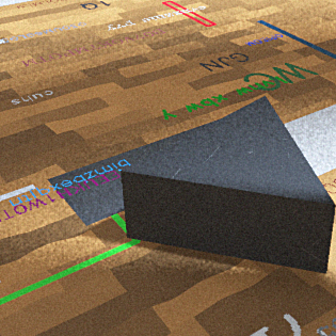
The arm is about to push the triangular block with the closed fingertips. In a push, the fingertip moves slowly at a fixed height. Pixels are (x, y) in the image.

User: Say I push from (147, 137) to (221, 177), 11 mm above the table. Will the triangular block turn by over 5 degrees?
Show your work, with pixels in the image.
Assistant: In the image, it goes mostly right.
The center of mass is at (239, 184).
The push's line passes through the center of mass.
Pushing right, through the center of mass, slides it with almost no turn.
Answer: No
